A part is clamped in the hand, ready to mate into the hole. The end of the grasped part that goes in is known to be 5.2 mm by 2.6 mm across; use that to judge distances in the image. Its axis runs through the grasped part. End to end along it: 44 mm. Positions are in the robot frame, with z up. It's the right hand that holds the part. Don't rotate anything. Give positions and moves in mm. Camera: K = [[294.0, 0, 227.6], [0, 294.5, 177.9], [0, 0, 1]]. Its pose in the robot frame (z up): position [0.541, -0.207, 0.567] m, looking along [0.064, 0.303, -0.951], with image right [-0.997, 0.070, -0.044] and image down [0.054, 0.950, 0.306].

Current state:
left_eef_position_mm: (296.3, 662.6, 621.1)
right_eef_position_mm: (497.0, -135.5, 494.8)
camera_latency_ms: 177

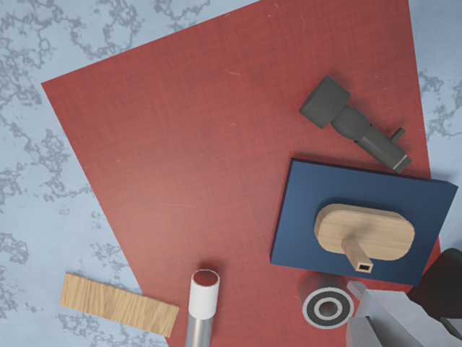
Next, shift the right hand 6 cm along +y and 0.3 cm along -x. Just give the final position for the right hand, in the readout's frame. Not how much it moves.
(494.0, -75.5, 494.8)
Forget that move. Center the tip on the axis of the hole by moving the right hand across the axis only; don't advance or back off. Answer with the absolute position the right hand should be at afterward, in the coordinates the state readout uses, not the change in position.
(469.6, -103.5, 494.8)
